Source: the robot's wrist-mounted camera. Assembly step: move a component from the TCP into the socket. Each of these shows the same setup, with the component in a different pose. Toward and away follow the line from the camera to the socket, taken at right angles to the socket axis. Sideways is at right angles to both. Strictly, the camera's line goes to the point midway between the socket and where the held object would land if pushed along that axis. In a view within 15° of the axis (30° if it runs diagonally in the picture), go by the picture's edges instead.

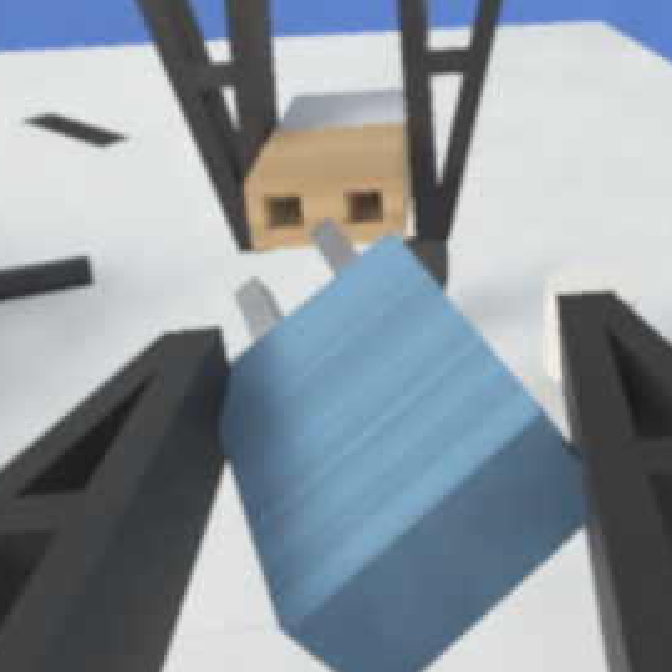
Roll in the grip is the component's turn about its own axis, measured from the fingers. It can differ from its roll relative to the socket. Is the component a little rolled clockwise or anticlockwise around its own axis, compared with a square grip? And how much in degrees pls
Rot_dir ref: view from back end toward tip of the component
anticlockwise, 28 degrees
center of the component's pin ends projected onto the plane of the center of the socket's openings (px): (310, 206)
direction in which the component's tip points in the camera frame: [-0.40, -0.30, 0.87]

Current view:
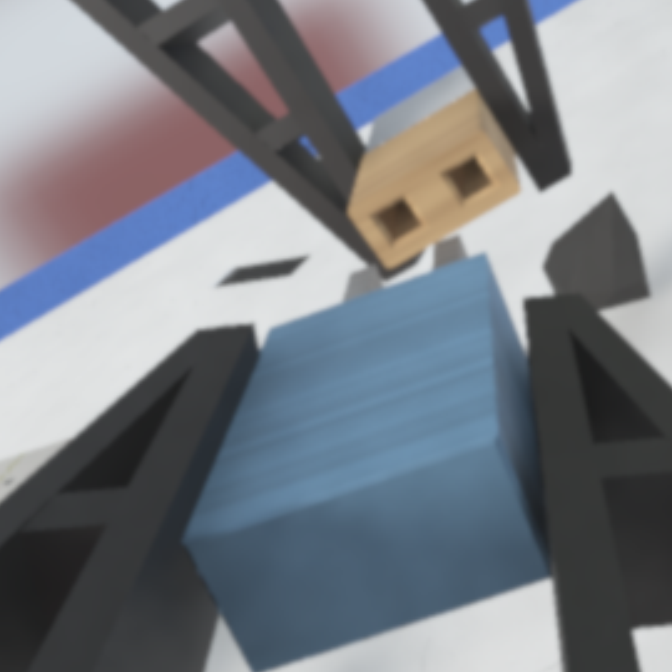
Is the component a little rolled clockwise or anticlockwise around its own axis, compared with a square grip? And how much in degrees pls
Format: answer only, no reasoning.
anticlockwise, 15 degrees
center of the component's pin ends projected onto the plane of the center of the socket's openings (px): (413, 229)
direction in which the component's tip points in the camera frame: [-0.03, -0.27, 0.96]

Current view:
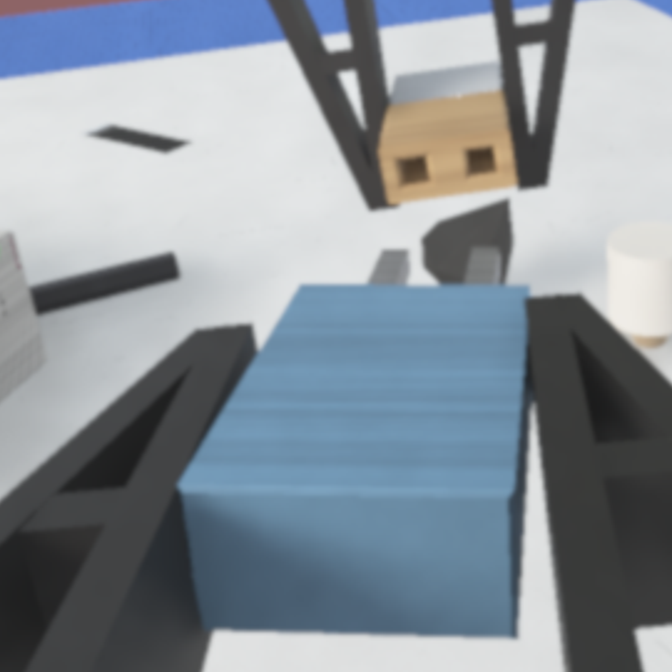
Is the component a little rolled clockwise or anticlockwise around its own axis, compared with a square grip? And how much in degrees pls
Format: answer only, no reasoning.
clockwise, 4 degrees
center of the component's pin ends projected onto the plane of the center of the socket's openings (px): (445, 144)
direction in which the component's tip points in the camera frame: [0.07, -0.29, 0.96]

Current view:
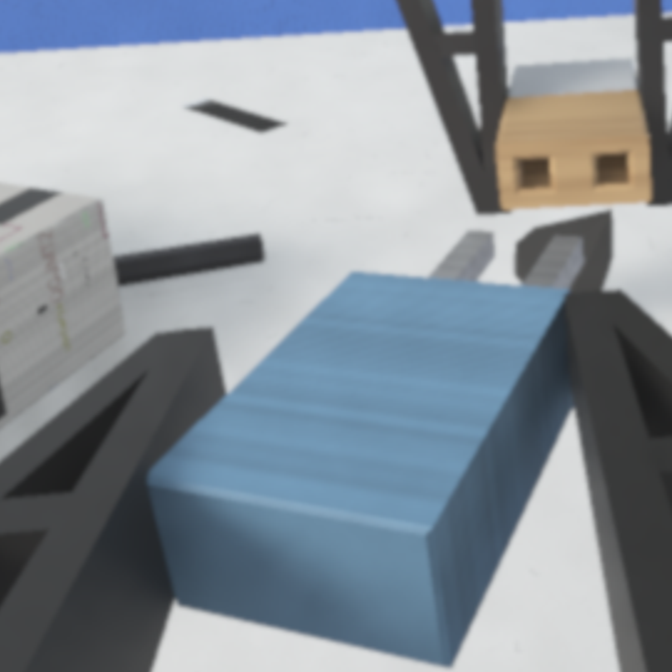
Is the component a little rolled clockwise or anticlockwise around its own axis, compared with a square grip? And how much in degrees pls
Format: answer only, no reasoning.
0 degrees
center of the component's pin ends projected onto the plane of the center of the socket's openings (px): (532, 176)
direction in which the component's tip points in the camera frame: [0.34, -0.35, 0.87]

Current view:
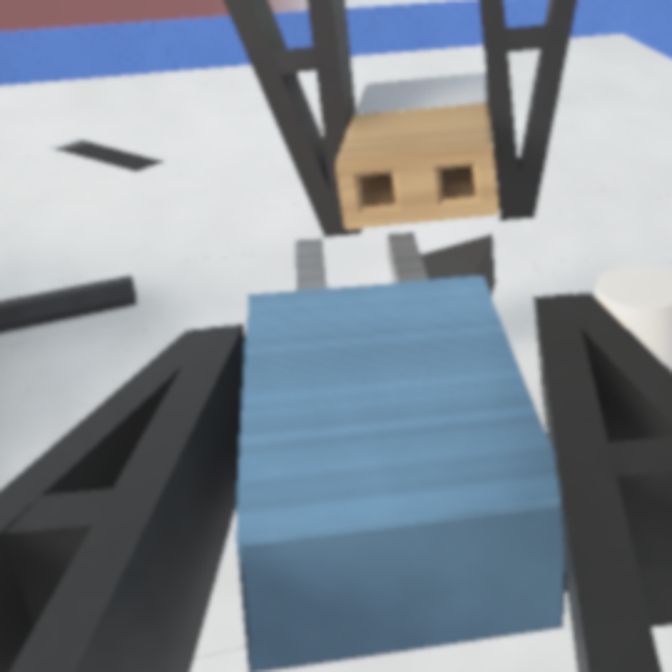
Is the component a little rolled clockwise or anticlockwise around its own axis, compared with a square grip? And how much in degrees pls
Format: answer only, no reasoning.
clockwise, 6 degrees
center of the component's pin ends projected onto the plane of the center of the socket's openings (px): (367, 199)
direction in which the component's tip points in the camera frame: [-0.20, -0.36, 0.91]

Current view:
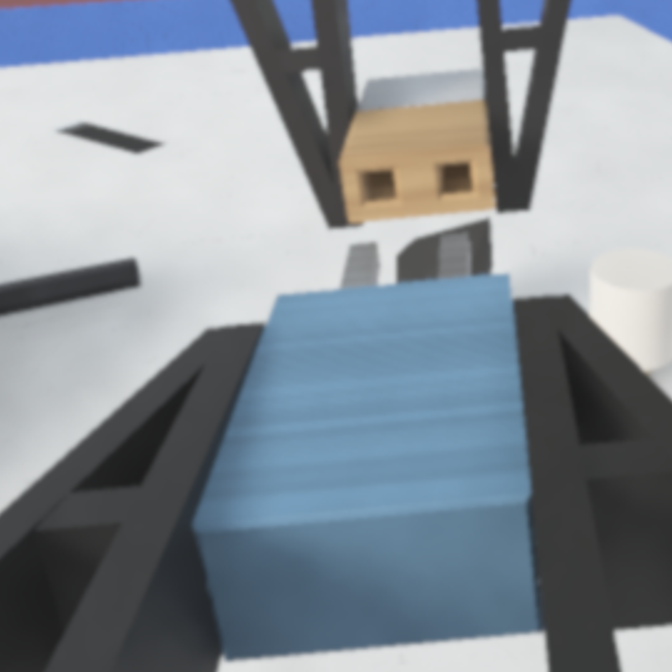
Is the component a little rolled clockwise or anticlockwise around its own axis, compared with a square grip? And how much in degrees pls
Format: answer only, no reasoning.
0 degrees
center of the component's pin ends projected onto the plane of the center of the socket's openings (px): (417, 184)
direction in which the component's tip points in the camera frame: [-0.03, -0.34, 0.94]

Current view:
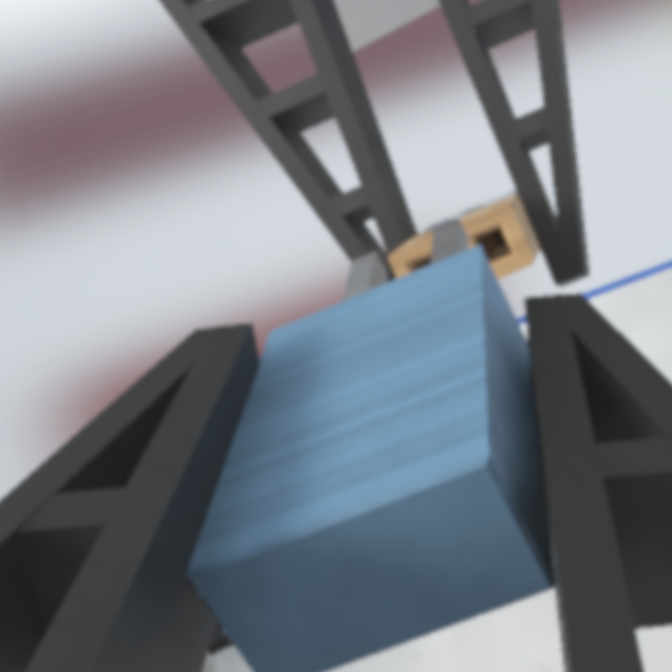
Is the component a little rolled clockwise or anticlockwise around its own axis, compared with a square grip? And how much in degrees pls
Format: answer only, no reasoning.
anticlockwise, 19 degrees
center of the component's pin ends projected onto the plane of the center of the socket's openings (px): (451, 219)
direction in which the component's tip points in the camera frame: [-0.03, -0.34, 0.94]

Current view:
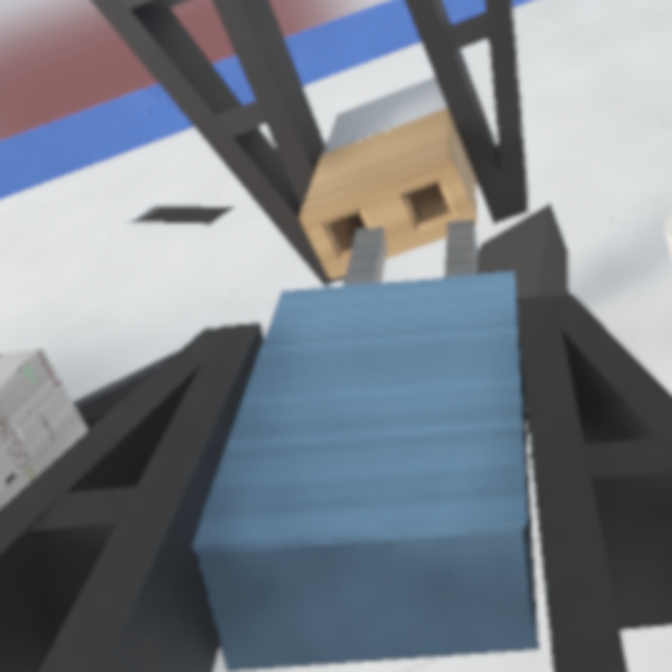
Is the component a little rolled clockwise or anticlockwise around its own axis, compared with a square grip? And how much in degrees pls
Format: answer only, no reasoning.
0 degrees
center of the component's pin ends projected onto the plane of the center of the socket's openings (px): (419, 207)
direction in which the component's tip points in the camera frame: [-0.01, -0.40, 0.92]
